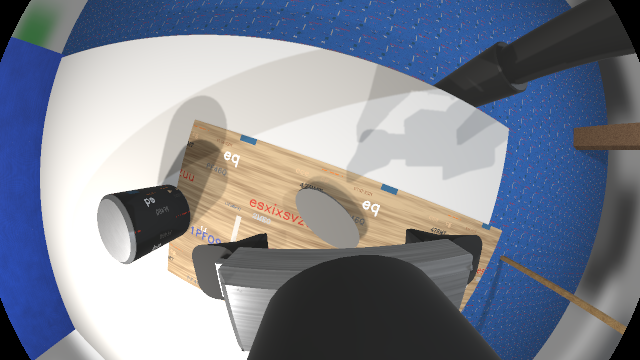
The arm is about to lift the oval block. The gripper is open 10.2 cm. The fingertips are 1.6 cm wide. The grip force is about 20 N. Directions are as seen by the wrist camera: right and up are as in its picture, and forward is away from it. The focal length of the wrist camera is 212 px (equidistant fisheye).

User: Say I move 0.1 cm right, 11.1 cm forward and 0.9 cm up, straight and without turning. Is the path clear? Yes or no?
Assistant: No

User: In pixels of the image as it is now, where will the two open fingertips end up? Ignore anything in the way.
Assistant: (290, 210) and (372, 208)

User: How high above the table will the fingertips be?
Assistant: -1.7 cm

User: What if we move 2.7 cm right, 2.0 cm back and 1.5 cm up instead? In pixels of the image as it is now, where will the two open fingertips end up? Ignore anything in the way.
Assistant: (302, 230) and (450, 221)

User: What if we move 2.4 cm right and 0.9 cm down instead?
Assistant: (300, 255) and (431, 246)

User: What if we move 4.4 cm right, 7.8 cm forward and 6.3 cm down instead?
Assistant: (325, 276) and (410, 269)

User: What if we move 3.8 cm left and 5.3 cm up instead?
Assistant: (219, 170) and (357, 166)
